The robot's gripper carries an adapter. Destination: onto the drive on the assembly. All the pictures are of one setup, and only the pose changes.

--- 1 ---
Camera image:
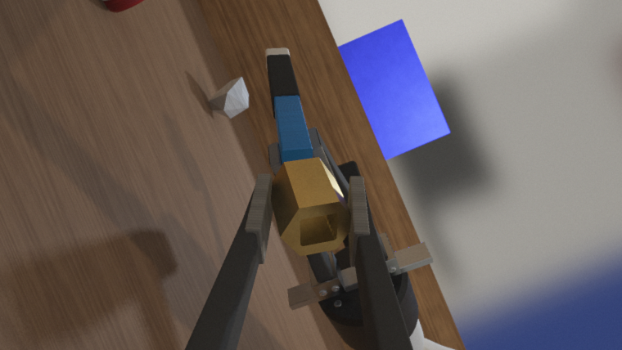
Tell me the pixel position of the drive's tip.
(297,162)
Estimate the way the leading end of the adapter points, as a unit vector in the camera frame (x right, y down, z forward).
[-0.25, -0.62, 0.75]
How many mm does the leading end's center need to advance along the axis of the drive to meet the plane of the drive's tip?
14.3 mm

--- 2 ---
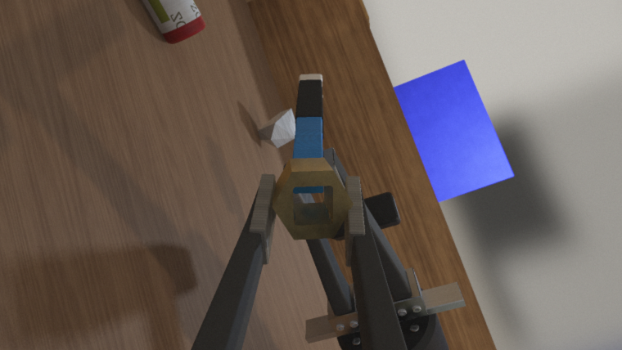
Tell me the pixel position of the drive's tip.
(307,180)
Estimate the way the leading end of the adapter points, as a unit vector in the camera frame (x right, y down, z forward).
[-0.10, -0.23, 0.97]
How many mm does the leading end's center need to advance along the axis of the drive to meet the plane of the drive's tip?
4.7 mm

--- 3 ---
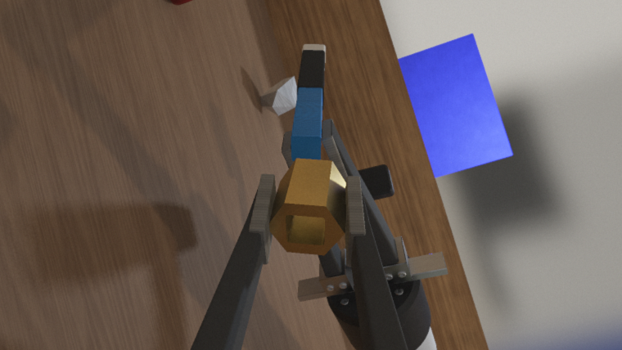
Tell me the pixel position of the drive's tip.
(306,149)
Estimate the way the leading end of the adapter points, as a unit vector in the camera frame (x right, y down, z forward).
[0.11, -0.61, 0.78]
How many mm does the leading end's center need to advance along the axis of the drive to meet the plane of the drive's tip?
20.4 mm
